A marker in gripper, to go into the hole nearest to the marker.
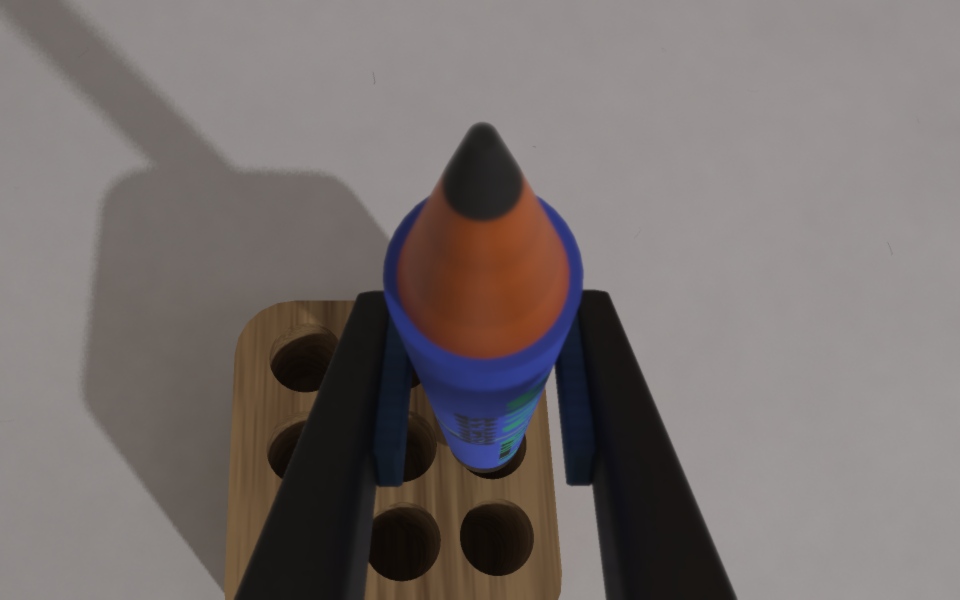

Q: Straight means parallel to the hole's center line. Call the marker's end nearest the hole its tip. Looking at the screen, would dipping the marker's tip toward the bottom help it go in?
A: Yes

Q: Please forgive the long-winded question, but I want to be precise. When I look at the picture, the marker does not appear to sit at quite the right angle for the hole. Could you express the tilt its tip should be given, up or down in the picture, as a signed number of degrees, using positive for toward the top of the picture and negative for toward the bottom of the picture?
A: -7°

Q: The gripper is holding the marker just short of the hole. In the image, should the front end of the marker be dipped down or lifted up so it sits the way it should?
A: down

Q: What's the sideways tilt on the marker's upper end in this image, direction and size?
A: Left, 10°

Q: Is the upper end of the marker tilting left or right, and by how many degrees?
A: Left, 10 degrees

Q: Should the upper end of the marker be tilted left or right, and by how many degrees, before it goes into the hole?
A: Right, 10 degrees

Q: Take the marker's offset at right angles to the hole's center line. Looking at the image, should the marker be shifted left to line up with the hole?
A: No

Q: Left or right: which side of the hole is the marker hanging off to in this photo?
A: left

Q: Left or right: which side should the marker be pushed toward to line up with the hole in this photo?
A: right
